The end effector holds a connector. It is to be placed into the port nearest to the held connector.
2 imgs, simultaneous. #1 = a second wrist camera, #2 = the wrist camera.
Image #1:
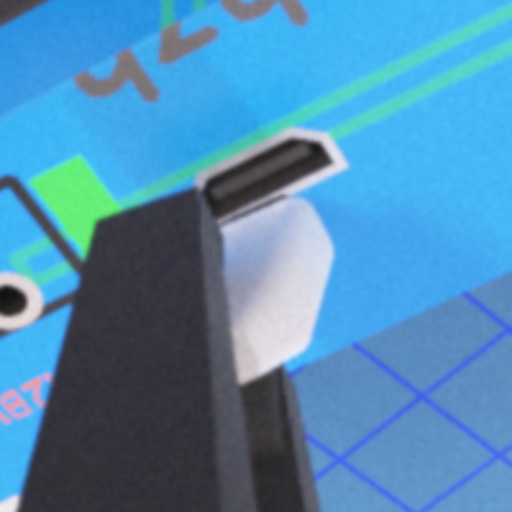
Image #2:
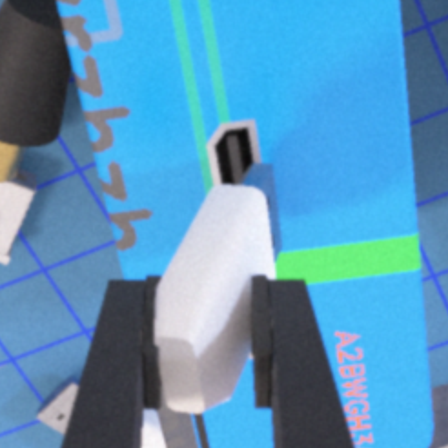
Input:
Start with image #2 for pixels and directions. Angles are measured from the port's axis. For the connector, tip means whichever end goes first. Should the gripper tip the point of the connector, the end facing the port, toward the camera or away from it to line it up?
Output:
Away from it
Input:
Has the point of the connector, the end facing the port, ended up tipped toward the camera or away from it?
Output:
Toward the camera
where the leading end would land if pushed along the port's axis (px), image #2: (261, 189)
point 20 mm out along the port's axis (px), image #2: (241, 254)
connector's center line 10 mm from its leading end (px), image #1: (235, 264)
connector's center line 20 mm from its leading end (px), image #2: (220, 290)
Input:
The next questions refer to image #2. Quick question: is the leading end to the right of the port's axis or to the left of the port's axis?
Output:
right
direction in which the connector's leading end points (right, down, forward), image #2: [0.30, -0.59, 0.75]
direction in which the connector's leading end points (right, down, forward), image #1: [0.16, -0.33, 0.93]
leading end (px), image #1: (249, 231)
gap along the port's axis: 3.8 mm
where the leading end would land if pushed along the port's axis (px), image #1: (248, 210)
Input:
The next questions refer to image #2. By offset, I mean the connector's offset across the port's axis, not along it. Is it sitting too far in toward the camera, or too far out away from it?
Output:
Too far out away from it
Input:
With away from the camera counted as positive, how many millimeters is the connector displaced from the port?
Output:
2.9 mm
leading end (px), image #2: (263, 203)
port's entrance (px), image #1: (260, 175)
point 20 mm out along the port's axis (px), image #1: (267, 292)
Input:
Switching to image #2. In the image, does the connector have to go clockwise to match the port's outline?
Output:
No.
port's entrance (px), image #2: (237, 173)
